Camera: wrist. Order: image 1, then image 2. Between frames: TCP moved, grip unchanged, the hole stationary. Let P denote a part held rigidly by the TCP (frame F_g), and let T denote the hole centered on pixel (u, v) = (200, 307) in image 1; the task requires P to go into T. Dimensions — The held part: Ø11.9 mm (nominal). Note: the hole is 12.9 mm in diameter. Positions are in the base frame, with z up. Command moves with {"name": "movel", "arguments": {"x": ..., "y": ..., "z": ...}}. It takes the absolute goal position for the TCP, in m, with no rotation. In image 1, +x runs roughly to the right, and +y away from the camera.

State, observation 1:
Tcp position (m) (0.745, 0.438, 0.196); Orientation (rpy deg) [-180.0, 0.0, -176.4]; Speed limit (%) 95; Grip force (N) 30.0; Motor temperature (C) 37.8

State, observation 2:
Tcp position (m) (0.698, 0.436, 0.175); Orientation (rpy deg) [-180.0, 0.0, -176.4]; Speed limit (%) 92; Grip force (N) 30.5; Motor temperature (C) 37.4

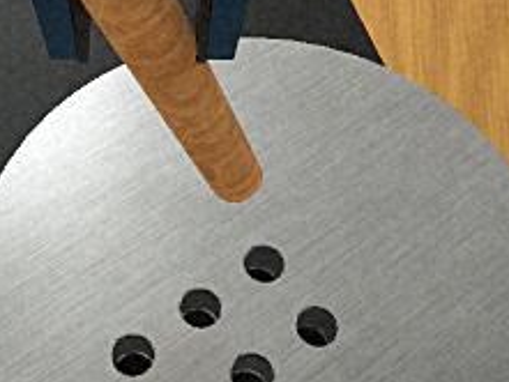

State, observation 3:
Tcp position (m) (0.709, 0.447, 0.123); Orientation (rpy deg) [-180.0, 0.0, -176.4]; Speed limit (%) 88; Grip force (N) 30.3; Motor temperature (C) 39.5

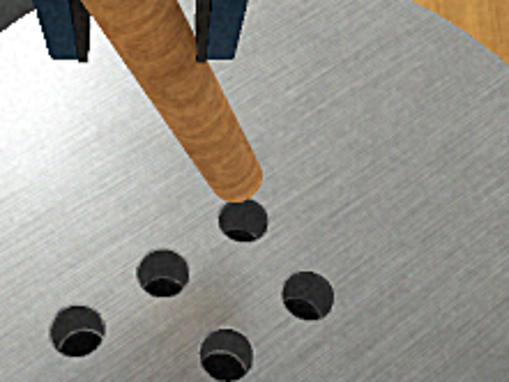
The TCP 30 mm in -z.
{"name": "movel", "arguments": {"x": 0.709, "y": 0.447, "z": 0.093}}
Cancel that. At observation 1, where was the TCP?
(0.745, 0.438, 0.196)
